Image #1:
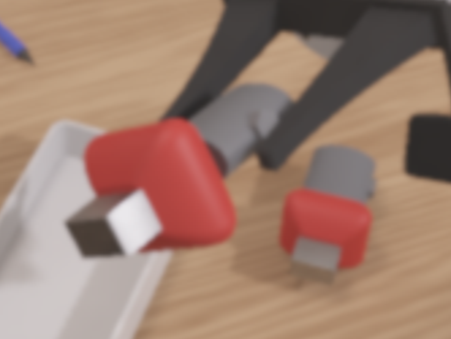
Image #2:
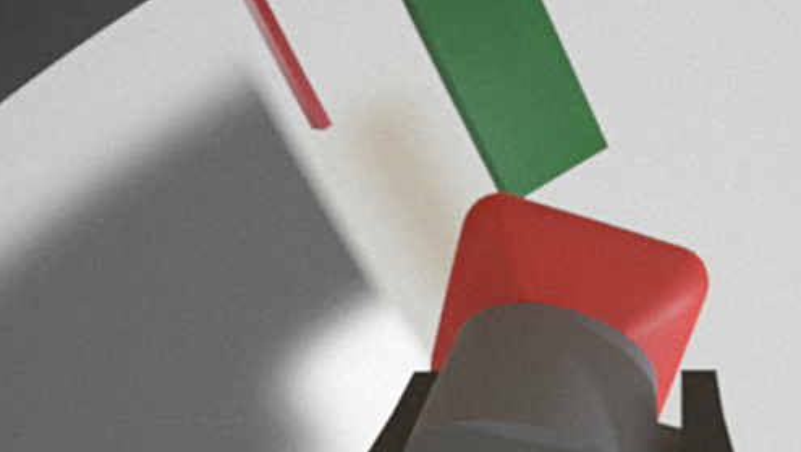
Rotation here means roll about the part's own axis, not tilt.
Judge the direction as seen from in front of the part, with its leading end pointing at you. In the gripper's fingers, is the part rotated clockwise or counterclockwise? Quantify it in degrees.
19 degrees counterclockwise
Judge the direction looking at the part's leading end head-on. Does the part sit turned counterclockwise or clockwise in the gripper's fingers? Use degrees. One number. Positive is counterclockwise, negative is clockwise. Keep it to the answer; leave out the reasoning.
+19
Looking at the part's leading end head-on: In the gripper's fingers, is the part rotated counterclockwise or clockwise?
counterclockwise
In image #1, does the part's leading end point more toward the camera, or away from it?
toward
